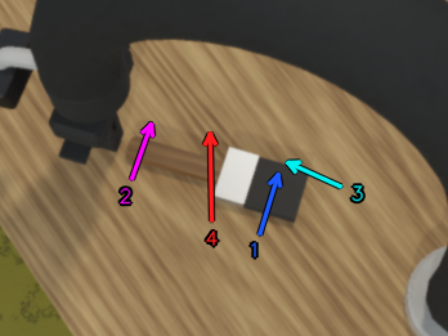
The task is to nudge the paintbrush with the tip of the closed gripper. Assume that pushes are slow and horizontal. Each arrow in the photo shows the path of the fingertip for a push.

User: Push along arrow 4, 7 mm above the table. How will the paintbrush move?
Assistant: It slides, and turns clockwise by about 40° (seen from above).
